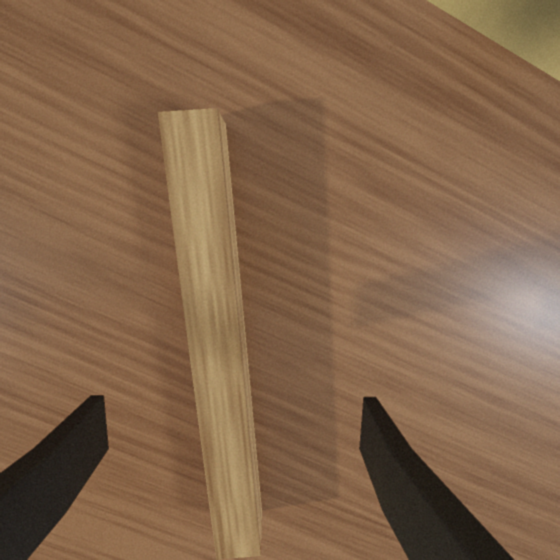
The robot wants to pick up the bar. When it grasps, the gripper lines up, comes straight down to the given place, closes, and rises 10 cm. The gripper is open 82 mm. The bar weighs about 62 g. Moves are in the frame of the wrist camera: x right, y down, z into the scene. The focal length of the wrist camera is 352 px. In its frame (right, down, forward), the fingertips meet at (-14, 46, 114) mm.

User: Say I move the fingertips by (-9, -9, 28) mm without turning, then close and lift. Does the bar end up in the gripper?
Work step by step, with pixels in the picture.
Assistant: Open fingertips: (118, 371) and (322, 372)
Their height above the table: 29 mm
Way in: clear.
Between the pads: nothing. They close 4 mm short of it.
Answer: No

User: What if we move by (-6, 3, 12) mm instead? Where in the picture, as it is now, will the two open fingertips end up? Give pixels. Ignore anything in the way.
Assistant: (105, 418) and (335, 419)

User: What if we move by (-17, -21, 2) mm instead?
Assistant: (57, 356) and (307, 358)
